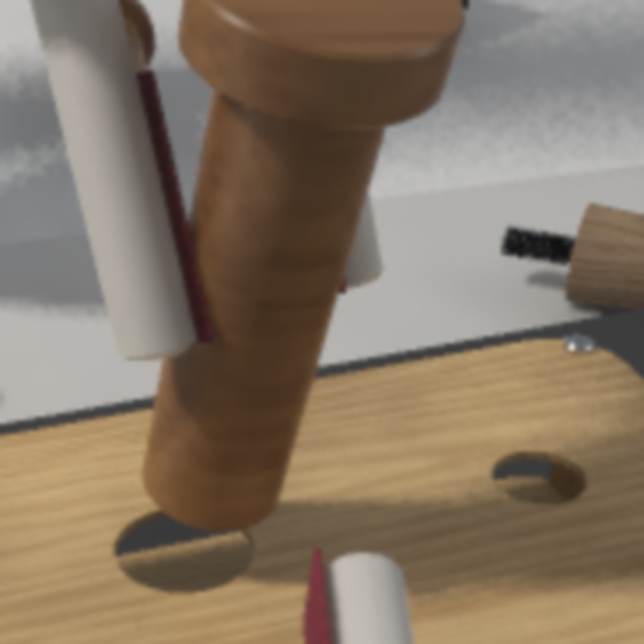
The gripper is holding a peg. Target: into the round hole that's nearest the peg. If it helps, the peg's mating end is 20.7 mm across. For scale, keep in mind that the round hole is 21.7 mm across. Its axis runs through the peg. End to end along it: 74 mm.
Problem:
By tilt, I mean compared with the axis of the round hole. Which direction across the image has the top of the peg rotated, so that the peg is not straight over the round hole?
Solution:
Right
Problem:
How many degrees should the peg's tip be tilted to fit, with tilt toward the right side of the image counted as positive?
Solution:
10°
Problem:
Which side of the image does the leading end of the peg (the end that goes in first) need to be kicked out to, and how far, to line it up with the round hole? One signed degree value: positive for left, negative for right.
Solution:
-10°
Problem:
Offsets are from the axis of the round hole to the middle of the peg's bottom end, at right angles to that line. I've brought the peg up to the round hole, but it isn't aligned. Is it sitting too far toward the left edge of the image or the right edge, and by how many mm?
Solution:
The right edge, 4.2 mm
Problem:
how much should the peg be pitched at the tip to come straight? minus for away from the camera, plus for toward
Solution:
+8°
